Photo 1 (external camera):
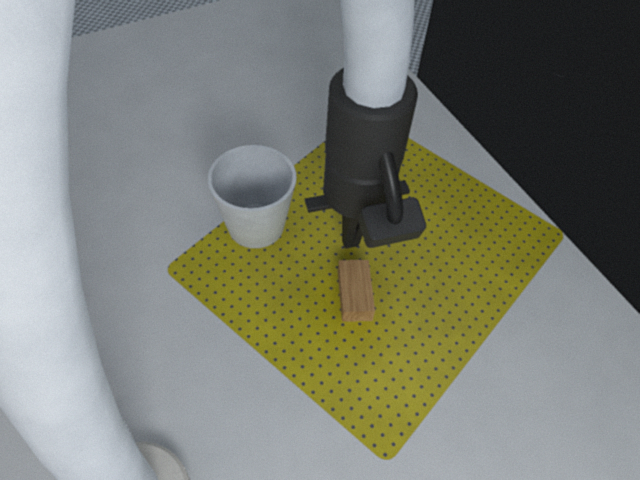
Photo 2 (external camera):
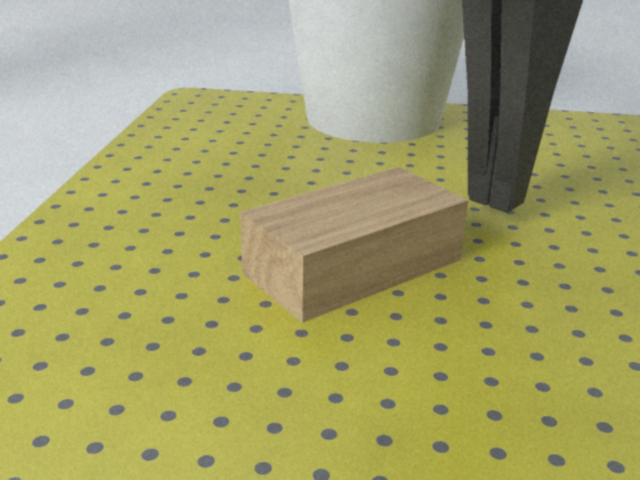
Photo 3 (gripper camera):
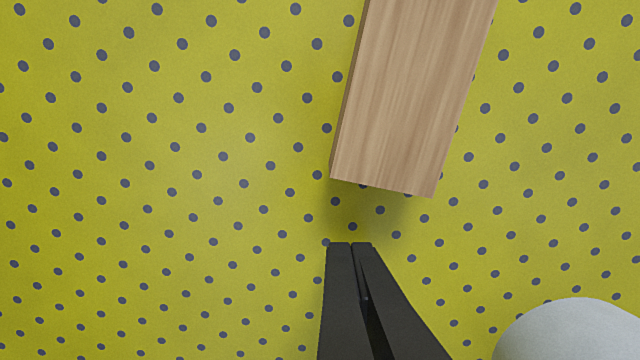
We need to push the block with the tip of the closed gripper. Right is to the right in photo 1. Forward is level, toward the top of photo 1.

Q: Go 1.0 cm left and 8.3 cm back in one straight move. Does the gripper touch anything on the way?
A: Yes
